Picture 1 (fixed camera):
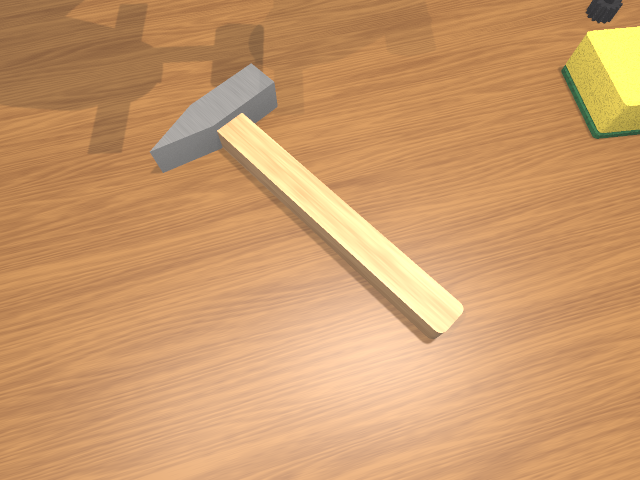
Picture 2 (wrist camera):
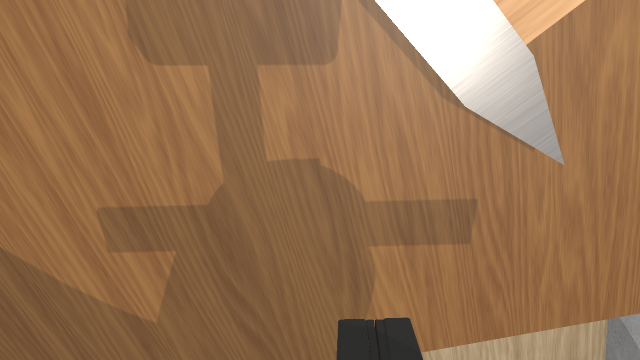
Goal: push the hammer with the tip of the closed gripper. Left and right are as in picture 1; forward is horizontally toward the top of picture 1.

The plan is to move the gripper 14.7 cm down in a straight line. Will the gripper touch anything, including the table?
Yes.
